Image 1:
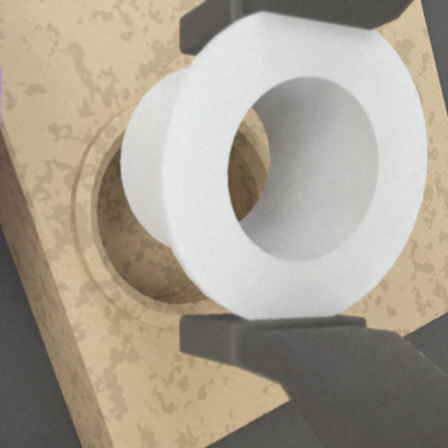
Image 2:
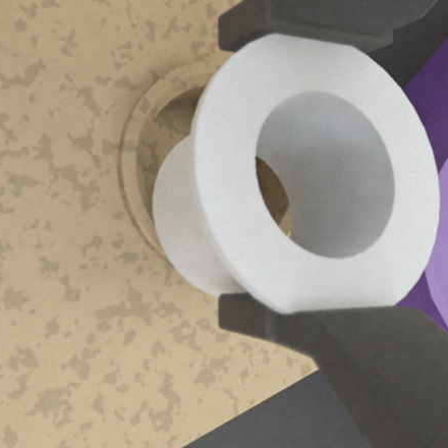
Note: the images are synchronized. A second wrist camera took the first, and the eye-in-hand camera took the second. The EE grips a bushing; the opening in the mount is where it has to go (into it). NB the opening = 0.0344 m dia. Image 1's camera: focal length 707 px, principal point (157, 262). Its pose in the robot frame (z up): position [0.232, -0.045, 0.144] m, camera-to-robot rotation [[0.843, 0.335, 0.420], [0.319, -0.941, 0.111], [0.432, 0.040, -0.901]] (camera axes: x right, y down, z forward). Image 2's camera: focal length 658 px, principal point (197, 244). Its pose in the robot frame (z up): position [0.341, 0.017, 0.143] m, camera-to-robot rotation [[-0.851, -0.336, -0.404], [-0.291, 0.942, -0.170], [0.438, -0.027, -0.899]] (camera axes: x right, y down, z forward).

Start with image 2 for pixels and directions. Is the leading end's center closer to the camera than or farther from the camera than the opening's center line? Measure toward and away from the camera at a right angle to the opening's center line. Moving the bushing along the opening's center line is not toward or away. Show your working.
Image 2: leading end at (234, 212), opening at (226, 169)
Image 1: leading end at (208, 162), opening at (188, 212)
Let g be the gap along the axis, d the offset away from image 2's camera, and s the offset downward in image 2
s ≈ 8.4 mm
In image 2 it looks -0.7 mm out along the axis: 0.49 g + 0.87 d - 0.06 s = -0.7
In image 1 it looks 4.0 mm out along the axis: 0.47 g - 0.87 d - 0.12 s = 4.0
Solving: g = 5.0 mm, d = -3.0 mm
Final answer: closer
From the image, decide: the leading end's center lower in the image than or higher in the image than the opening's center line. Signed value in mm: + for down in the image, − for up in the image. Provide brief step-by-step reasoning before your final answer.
Leading end at (234, 212), opening at (226, 169)
Gap along the axis ≈ 5.0 mm
Pushed straight in, it lands at (221, 214)
Its miss has a component of 42.7 px down in the image
Scale that way ≈ 5.08 px/mm
Offset = 42.7 / 5.08 = 8.4 mm
Final answer: 8.4
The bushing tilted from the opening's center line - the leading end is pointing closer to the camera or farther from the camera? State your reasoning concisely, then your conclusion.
If it were straight, the bushing would be seen about 29° from end-on
It's seen about 32° from end-on
Its rear end leans 32 - 29 = 3° farther from the camera, so its leading end points closer to the camera
Final answer: closer
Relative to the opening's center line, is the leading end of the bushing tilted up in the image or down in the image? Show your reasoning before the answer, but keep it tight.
Leading end at (234, 212)
20 mm back along its center line: (294, 187)
If it were straight, that would be at (294, 203)
The difference has a component of 15.5 px up in the image
At about 6.14 px/mm, that's 15.5 / 6.14 = 2.5 mm
Its rear end leans asin(2.5 / 20) = 7° that way, so its leading end points down in the image
Final answer: down
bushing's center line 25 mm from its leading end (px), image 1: (289, 169)
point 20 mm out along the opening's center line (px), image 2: (282, 154)
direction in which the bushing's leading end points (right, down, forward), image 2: [-0.44, 0.16, 0.88]
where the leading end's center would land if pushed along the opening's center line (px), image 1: (194, 164)
